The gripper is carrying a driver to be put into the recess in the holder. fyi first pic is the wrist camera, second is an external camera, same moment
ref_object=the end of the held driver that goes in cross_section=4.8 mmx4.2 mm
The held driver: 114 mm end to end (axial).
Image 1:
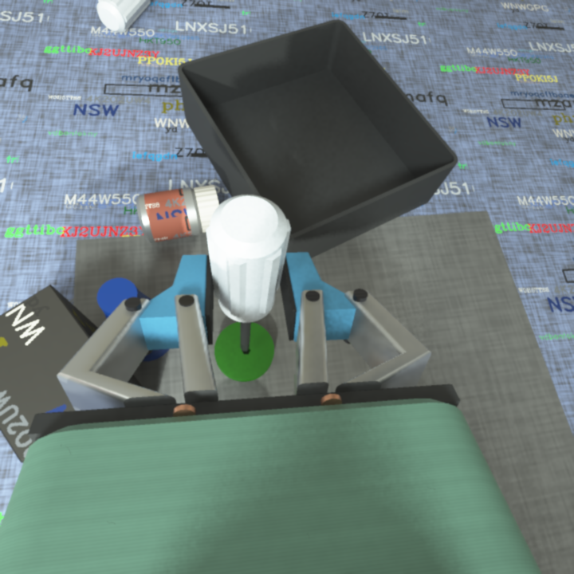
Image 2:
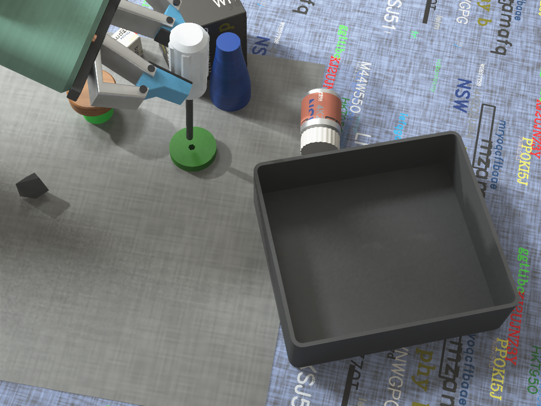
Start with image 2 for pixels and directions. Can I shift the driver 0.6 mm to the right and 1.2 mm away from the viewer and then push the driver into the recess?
Not yet. That move goes the wrong way. Tilt the driver's back end 3 deg to the left, pivoting on its leading end. Twist it 2 deg clockwise, as seen from its back end. Move the driver 0.6 mm to the right and 1.2 mm toward the viewer. Then slide it straight in.
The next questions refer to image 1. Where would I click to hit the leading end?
(244, 347)
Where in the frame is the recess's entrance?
(246, 350)
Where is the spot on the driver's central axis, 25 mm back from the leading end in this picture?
(245, 331)
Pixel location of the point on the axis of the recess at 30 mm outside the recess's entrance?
(247, 335)
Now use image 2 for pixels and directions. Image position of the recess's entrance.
(191, 147)
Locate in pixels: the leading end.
(189, 137)
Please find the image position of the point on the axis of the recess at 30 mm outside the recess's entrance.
(188, 123)
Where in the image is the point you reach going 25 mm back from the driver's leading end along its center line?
(189, 118)
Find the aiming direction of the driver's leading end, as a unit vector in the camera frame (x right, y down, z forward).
[-0.08, 0.45, 0.89]
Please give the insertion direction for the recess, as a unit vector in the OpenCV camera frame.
[-0.02, 0.47, 0.88]
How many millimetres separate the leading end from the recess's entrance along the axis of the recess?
10.5 mm
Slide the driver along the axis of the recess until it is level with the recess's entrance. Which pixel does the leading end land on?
(190, 145)
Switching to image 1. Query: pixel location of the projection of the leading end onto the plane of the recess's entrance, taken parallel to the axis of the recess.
(244, 352)
